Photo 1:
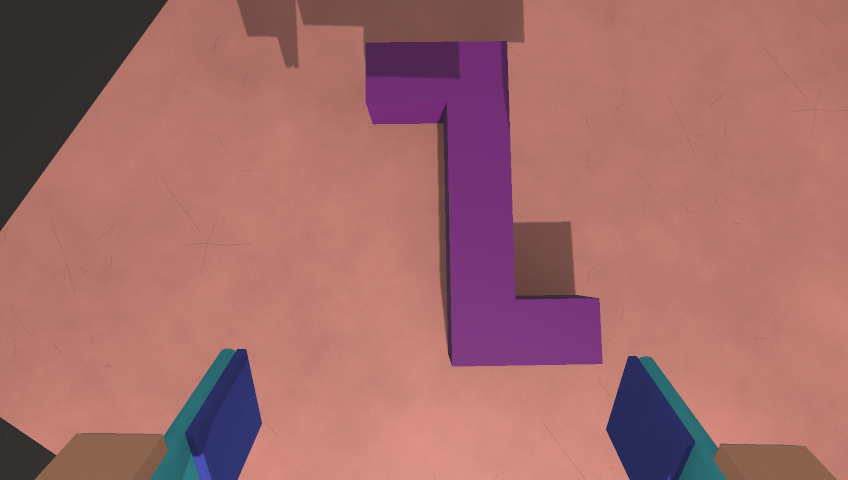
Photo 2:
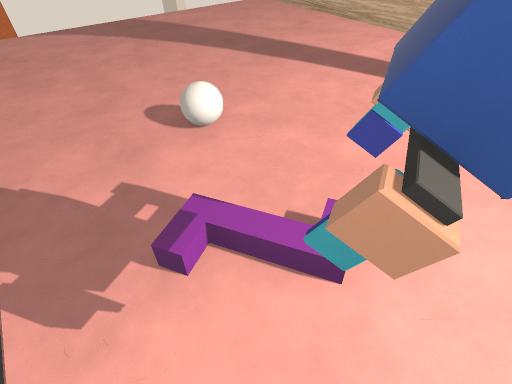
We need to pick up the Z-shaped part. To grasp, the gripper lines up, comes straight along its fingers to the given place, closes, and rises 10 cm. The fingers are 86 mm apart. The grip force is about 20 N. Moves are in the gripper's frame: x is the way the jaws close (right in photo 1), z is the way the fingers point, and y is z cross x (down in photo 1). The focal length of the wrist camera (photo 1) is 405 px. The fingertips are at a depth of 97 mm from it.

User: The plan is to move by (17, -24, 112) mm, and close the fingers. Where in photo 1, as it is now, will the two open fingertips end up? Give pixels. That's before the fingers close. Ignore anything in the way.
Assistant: (376, 166) and (561, 170)

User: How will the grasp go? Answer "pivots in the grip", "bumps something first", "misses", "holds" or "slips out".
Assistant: holds

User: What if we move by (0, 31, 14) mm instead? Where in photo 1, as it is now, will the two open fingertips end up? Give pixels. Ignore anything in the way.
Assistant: (289, 428) and (572, 433)

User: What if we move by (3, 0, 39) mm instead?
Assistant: (310, 297) and (575, 302)
